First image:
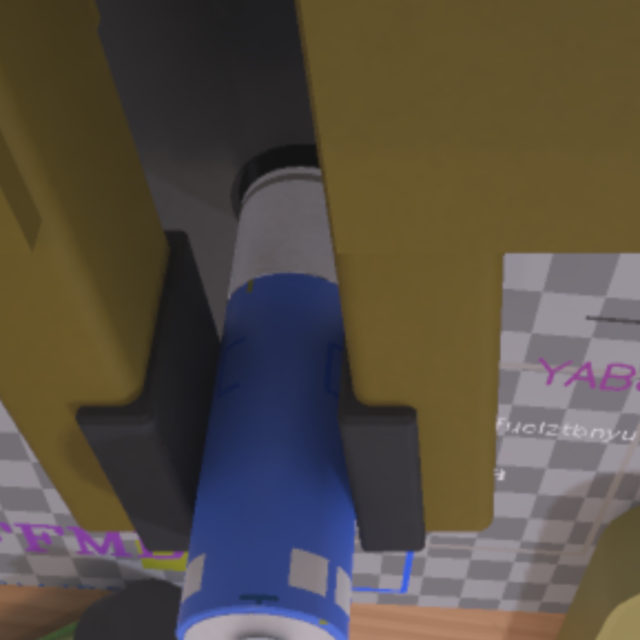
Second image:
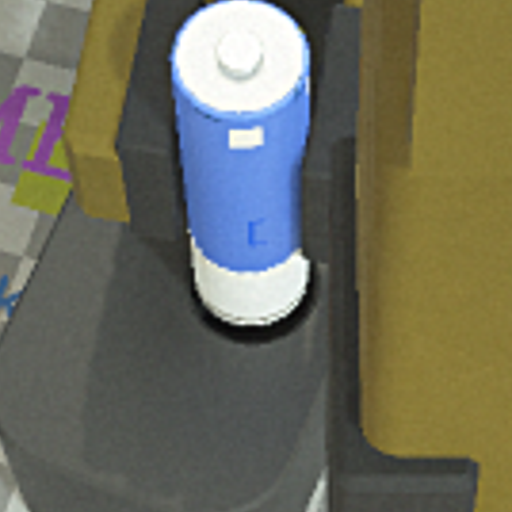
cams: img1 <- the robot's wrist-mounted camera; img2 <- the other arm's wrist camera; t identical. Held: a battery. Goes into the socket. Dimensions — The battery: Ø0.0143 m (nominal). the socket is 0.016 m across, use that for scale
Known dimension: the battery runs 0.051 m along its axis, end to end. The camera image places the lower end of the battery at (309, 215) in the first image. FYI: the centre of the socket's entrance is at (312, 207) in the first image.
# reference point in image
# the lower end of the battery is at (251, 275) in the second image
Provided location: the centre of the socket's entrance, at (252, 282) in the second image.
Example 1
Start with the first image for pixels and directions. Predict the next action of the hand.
It's lined up and straight, so slide it straight in.
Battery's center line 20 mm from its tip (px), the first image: (293, 362)
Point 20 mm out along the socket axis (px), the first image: (296, 351)
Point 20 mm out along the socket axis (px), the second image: (248, 207)
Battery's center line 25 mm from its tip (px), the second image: (246, 177)
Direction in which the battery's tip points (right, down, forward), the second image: [0.00, 0.29, 0.96]
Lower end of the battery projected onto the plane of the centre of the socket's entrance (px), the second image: (251, 280)
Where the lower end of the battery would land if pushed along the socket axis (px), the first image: (310, 205)
